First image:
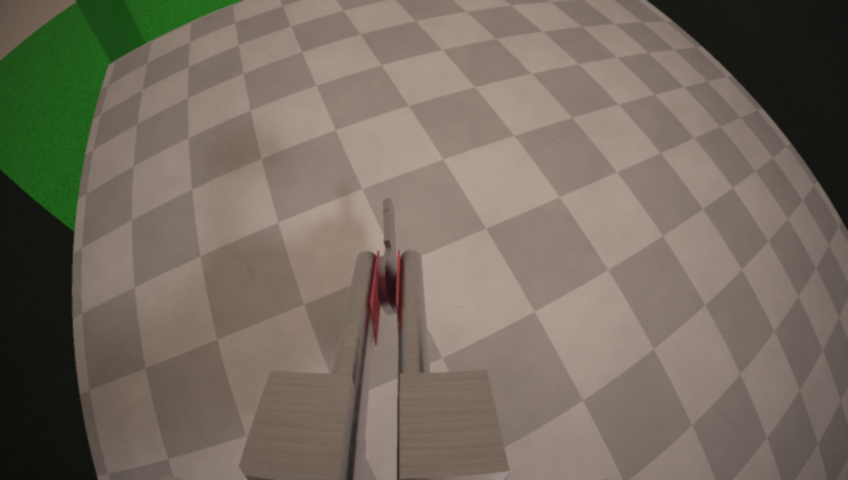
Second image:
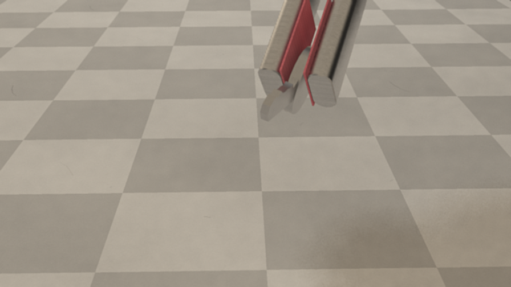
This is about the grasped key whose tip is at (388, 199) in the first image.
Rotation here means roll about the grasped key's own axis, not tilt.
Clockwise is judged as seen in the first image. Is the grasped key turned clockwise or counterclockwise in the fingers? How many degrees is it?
15° counterclockwise
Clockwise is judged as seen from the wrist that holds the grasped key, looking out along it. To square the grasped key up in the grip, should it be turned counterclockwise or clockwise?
clockwise
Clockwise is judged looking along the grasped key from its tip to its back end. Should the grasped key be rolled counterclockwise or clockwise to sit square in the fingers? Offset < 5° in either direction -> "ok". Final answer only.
counterclockwise
